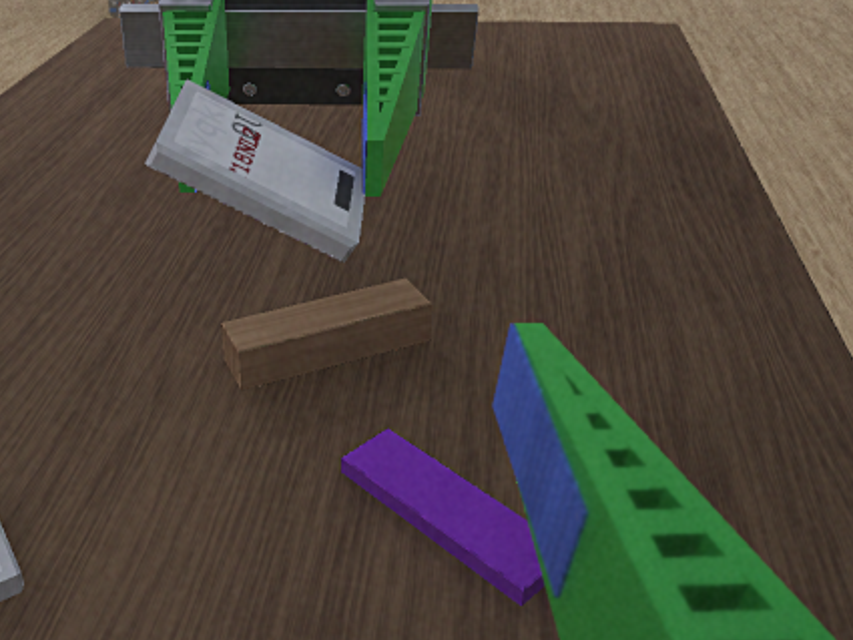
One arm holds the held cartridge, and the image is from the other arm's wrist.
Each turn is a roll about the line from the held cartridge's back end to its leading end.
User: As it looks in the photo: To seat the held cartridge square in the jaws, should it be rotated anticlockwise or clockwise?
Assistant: anticlockwise

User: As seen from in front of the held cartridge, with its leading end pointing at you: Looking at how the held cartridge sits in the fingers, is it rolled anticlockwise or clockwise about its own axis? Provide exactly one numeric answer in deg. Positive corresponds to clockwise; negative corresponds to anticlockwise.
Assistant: 28

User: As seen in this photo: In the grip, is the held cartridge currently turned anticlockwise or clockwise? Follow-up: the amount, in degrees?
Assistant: 28 degrees clockwise
